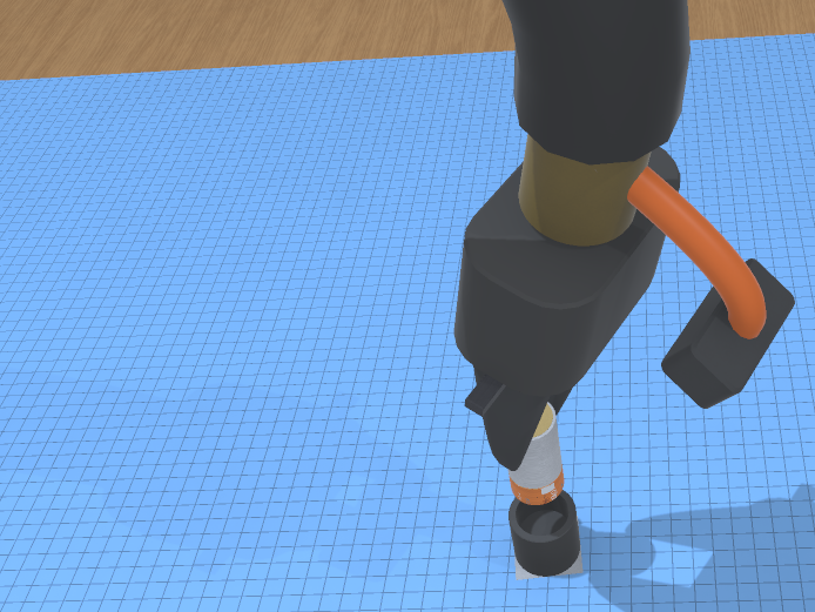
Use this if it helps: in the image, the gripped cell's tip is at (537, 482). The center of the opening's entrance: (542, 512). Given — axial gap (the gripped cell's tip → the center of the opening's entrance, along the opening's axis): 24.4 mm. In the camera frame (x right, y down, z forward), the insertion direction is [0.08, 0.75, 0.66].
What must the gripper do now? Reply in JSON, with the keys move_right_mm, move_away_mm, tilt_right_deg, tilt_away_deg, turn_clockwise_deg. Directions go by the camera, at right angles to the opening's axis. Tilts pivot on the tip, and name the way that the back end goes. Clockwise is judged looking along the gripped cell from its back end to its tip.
{"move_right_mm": 0.0, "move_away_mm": -0.3, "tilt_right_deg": 0, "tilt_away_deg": 0, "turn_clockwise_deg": 0}

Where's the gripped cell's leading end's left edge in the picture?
(510, 487)

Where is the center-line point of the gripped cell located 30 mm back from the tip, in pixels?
(531, 444)

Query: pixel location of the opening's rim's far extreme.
(538, 490)

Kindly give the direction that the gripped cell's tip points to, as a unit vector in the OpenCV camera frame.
[0.08, 0.75, 0.66]

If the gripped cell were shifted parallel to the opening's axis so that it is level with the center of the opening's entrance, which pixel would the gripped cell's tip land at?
(541, 512)

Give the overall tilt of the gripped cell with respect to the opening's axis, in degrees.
0°
